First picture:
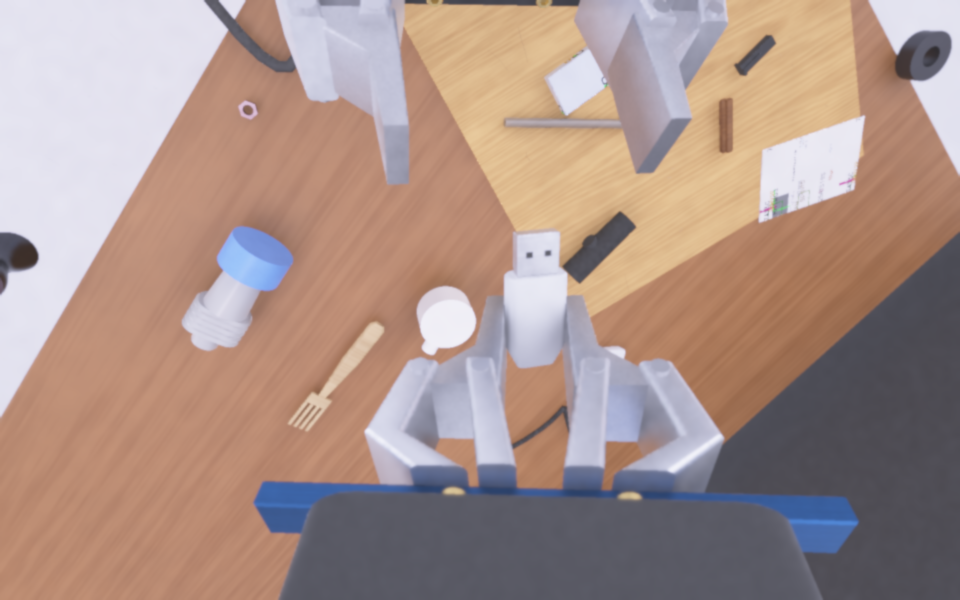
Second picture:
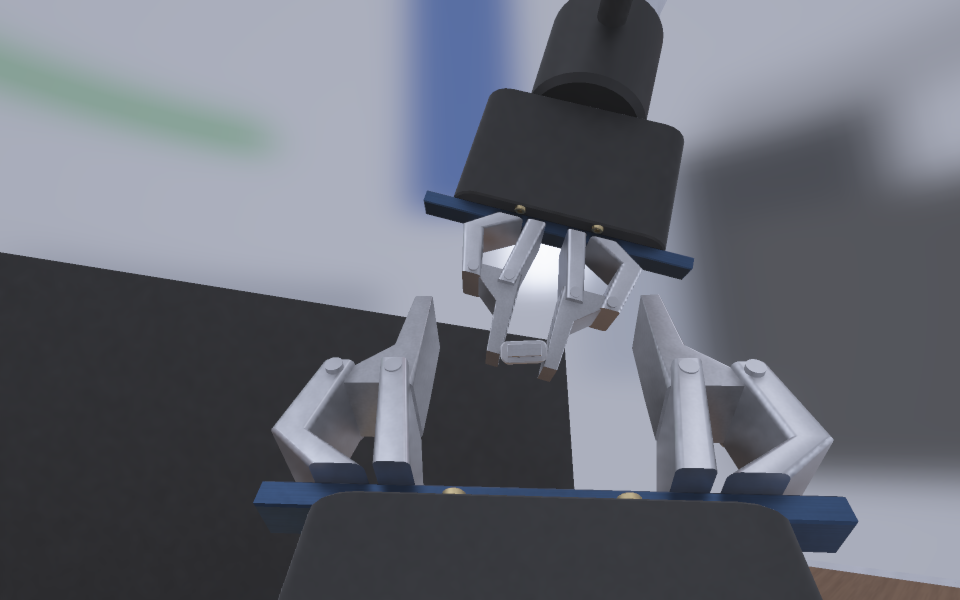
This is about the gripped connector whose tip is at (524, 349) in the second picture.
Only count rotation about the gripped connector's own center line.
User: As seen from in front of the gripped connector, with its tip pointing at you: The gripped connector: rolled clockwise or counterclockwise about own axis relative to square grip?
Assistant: counterclockwise

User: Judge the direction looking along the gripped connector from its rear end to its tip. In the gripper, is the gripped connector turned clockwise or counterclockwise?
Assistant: clockwise

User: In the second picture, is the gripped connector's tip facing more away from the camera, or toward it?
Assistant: toward

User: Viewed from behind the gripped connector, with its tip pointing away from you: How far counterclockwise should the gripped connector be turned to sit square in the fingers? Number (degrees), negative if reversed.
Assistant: 18

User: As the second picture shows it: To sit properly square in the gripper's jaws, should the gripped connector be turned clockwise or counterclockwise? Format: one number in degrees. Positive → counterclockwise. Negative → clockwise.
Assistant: -18
